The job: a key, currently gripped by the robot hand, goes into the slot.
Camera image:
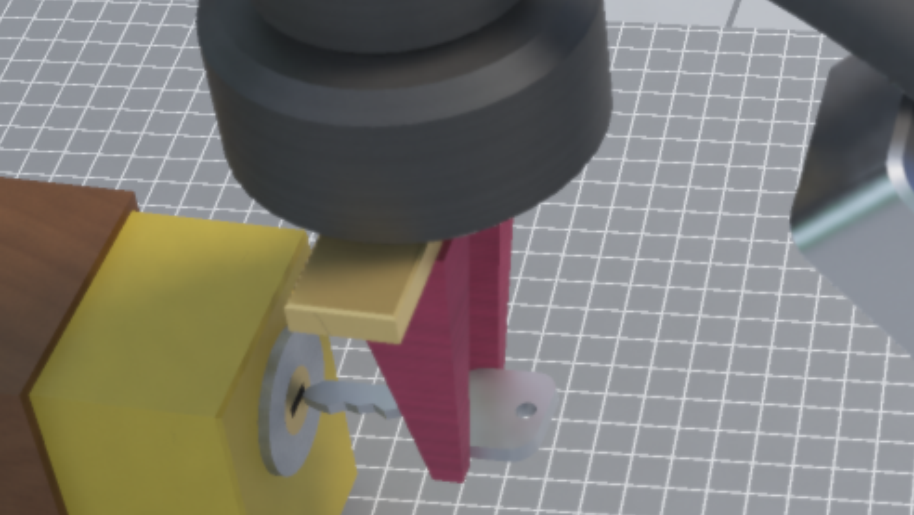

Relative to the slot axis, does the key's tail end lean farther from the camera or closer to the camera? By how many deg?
closer, 7 degrees

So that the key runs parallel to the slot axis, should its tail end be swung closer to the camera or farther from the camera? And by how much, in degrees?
farther, 7 degrees
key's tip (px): (306, 396)
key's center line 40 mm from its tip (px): (506, 414)
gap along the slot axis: 0.3 mm
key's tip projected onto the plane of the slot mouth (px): (304, 395)
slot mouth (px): (297, 400)
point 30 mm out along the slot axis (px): (453, 419)
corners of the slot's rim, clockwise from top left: (302, 381), (304, 391), (292, 419), (289, 409)

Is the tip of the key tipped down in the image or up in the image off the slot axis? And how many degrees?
down, 1 degree

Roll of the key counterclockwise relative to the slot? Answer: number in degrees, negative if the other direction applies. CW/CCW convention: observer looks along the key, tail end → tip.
0

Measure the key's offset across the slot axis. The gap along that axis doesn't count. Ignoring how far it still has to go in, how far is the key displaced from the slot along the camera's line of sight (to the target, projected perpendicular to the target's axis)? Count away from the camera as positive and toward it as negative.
+3.5 mm

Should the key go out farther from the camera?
No
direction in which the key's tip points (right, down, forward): [-0.96, -0.07, 0.27]
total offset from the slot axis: 3.6 mm
